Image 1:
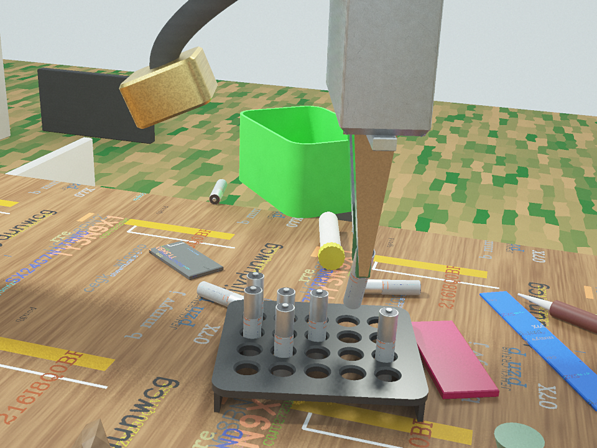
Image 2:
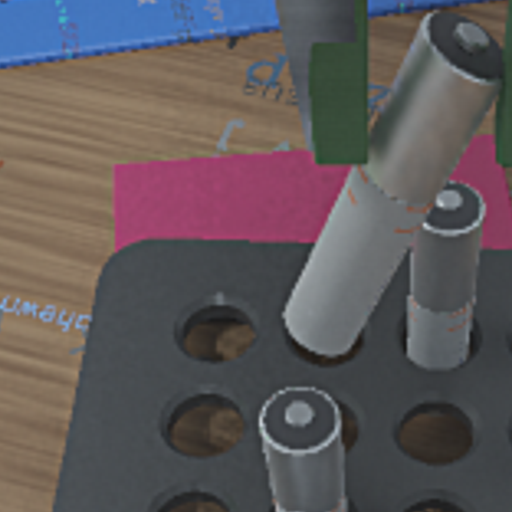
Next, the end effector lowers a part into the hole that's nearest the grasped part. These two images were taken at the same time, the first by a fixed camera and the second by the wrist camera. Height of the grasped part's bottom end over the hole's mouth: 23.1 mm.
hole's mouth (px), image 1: (349, 336)
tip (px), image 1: (352, 302)
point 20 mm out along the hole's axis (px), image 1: (351, 306)
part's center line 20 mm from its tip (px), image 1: (358, 280)
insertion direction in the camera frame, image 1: [-0.04, 0.93, 0.37]
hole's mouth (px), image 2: (321, 424)
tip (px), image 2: (318, 327)
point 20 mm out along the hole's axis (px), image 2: (313, 342)
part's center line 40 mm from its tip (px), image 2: (450, 78)
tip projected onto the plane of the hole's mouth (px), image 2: (326, 424)
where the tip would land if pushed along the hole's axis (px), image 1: (349, 337)
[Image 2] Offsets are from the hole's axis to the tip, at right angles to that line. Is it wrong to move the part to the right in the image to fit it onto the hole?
Yes
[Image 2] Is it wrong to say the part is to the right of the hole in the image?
No
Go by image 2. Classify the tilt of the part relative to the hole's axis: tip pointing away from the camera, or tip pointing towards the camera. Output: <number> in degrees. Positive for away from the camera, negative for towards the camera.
-1.6
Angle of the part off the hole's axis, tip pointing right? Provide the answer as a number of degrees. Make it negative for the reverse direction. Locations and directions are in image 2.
-24.4
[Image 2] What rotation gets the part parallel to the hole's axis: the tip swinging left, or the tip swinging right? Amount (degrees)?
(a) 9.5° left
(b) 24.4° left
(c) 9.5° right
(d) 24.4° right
d
